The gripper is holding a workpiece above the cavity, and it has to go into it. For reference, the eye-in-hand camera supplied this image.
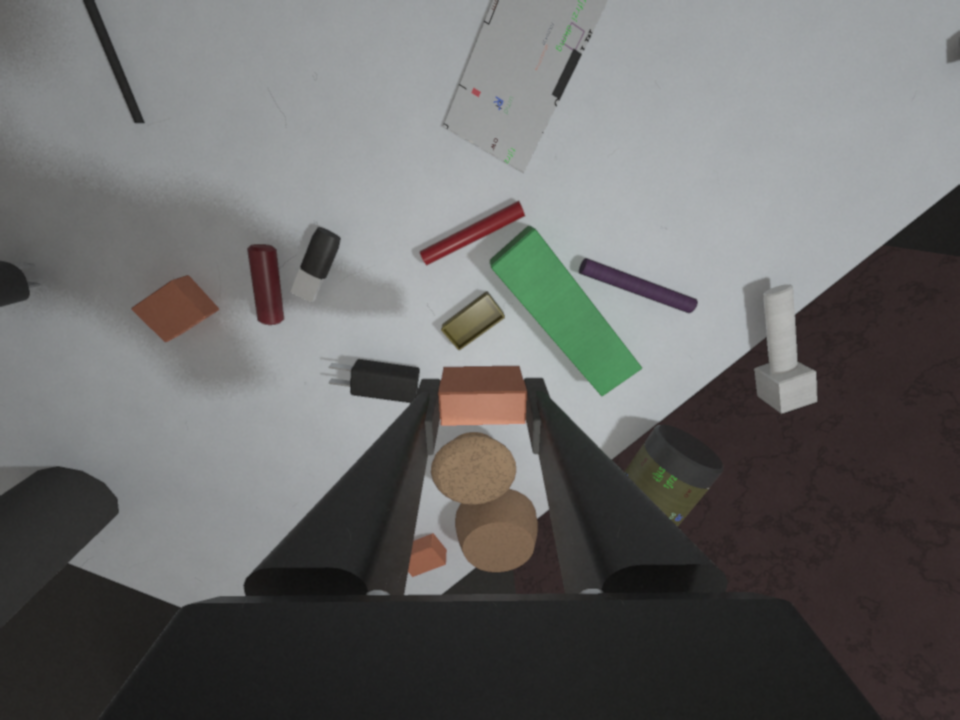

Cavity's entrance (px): [472, 323]
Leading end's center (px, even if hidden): [481, 380]
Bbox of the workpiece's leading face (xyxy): [445, 366, 517, 394]
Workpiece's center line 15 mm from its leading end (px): [482, 394]
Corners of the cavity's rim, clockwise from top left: [442, 330], [487, 296], [503, 317], [459, 349]
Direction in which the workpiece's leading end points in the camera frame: [-0.01, -0.39, 0.92]
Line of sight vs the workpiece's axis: 26°
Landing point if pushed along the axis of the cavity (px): [477, 323]

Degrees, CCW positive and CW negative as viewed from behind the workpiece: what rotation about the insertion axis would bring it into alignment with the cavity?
36°

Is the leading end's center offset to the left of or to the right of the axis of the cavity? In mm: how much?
3 mm right

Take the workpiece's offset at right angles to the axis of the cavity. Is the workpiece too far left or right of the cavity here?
right

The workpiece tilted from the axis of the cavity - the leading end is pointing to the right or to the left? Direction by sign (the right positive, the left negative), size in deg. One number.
+1

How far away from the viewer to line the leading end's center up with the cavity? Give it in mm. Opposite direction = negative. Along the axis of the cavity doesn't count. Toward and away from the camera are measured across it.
0
